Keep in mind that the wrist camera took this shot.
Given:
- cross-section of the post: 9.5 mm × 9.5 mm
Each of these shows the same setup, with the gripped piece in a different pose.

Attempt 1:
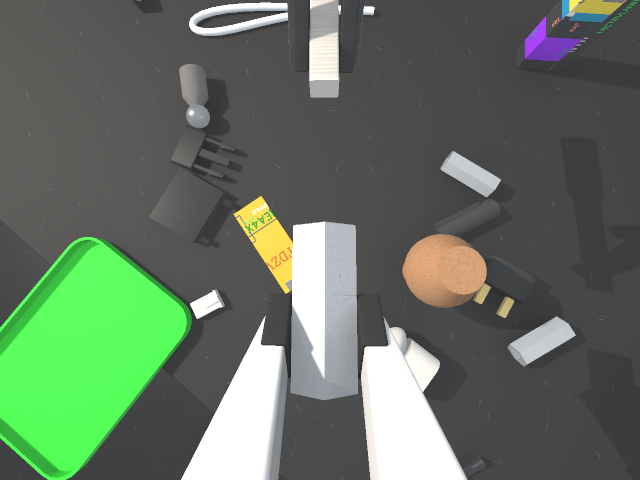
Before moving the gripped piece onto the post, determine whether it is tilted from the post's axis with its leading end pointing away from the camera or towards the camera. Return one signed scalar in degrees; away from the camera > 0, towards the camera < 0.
0
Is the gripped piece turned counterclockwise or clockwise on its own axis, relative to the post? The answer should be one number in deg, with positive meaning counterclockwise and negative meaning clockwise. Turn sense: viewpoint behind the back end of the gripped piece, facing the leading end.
0
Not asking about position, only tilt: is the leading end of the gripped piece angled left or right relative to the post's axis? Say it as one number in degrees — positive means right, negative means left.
0
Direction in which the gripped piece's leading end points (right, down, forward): [0.00, -0.99, 0.15]
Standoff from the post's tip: 47 mm

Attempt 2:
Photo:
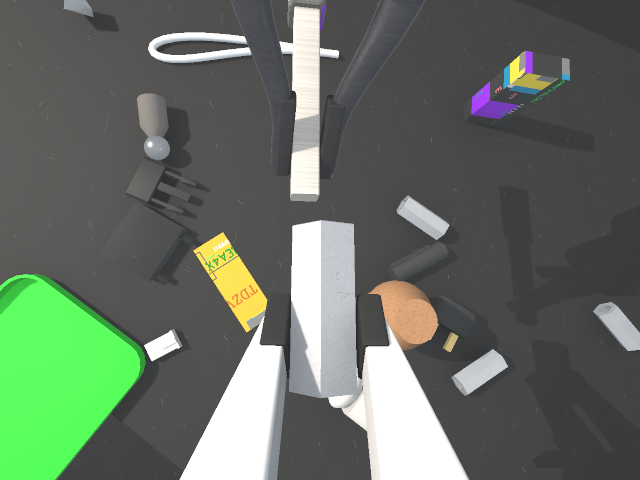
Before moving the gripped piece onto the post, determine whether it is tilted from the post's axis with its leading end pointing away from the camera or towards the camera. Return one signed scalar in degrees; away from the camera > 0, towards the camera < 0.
4
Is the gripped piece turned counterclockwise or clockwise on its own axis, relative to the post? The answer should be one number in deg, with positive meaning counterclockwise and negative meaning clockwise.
14
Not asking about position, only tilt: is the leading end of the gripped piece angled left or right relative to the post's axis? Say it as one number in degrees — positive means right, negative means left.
0
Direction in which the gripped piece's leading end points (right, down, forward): [0.01, -0.98, 0.21]
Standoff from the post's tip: 13 mm

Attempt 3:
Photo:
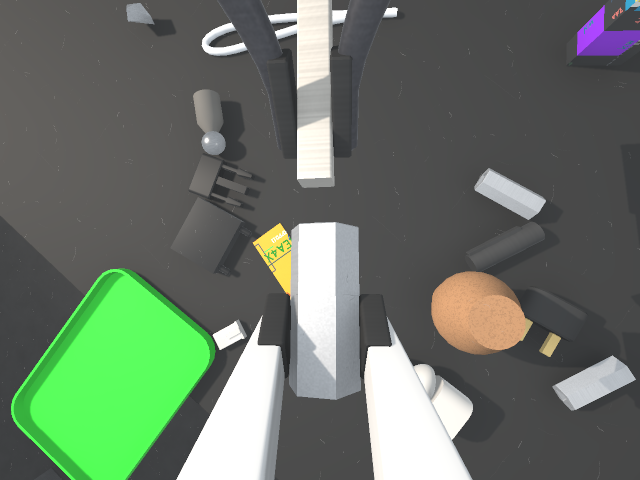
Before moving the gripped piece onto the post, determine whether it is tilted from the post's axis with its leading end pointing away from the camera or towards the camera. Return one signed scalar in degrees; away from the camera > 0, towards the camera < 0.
3
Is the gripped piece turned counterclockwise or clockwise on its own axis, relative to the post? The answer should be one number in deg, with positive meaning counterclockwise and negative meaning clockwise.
-24
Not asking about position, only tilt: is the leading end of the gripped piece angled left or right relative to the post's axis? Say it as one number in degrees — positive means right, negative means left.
1
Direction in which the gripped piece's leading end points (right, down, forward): [0.00, -0.99, 0.15]
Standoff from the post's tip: 12 mm

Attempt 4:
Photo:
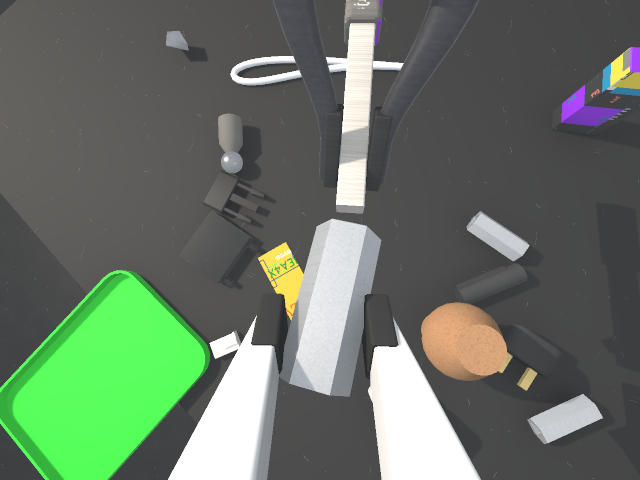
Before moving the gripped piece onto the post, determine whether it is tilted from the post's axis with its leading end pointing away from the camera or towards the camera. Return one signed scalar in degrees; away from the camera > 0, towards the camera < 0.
8
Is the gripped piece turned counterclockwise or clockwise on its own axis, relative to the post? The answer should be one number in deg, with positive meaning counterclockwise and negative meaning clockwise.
-29
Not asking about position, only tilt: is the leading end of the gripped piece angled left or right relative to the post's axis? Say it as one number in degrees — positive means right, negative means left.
9
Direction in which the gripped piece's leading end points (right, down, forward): [0.25, -0.92, 0.30]
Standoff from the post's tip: 10 mm

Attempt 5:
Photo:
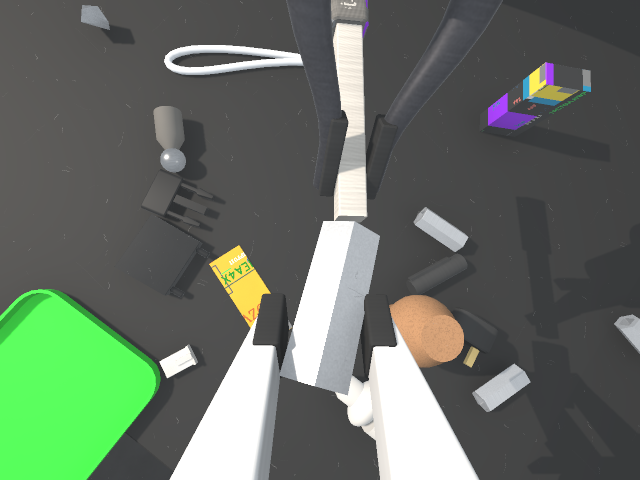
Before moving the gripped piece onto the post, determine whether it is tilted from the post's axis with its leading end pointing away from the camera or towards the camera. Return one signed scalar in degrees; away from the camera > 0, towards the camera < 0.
16
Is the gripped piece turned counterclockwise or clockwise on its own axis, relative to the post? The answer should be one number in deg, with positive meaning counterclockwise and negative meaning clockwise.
5
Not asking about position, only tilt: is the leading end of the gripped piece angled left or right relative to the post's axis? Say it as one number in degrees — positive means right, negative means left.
13
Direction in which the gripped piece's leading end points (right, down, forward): [0.26, -0.88, 0.39]
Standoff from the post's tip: 5 mm

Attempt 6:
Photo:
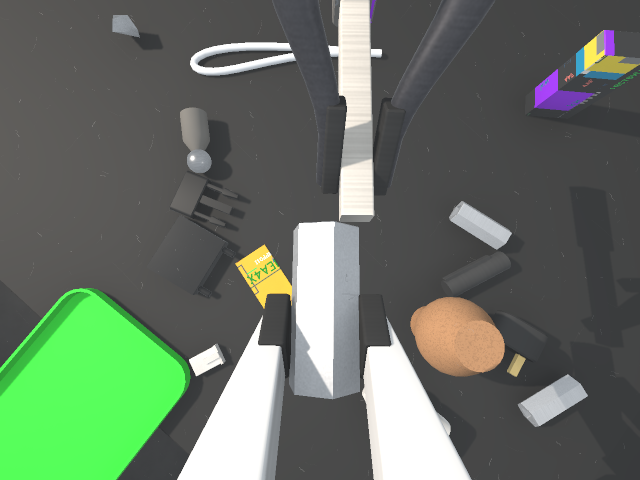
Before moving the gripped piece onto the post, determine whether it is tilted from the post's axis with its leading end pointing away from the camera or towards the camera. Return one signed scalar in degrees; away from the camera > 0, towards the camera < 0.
1
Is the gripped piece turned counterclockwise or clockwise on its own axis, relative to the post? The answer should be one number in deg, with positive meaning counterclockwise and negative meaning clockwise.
-12
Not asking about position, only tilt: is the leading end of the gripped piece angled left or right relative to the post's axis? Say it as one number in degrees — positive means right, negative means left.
0
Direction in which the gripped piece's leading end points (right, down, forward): [0.02, -0.98, 0.18]
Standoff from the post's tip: 2 mm

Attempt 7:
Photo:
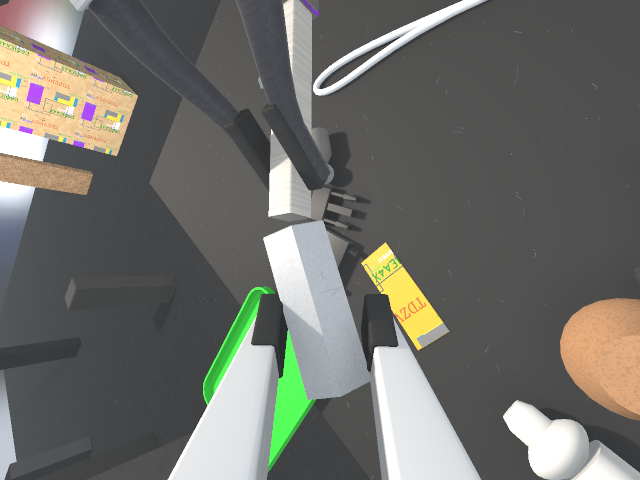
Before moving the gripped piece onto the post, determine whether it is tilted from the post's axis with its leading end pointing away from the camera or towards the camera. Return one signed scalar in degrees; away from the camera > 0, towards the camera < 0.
2
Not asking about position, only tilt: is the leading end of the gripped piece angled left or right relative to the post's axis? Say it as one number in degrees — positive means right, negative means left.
-17
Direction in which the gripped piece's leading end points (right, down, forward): [-0.28, -0.95, 0.15]
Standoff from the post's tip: 4 mm

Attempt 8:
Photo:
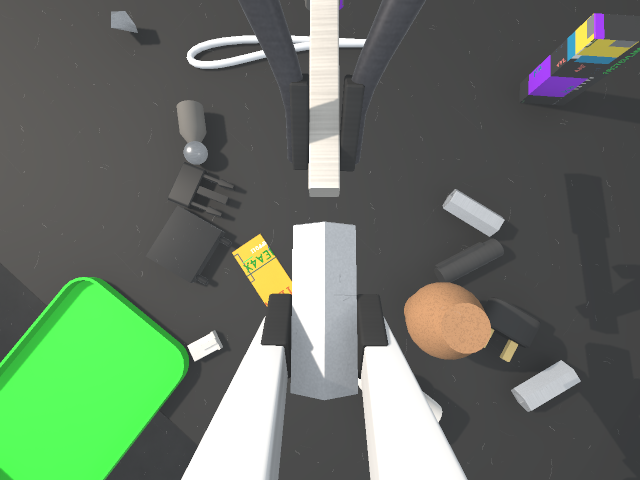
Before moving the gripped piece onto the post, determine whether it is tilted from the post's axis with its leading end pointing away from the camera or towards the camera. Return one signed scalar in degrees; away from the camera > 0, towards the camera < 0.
0
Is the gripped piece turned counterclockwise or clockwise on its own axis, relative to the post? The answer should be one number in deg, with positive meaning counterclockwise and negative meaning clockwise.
0
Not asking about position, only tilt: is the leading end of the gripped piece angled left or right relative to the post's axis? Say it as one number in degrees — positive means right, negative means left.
0
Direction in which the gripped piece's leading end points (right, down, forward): [0.00, -0.99, 0.15]
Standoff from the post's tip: 11 mm
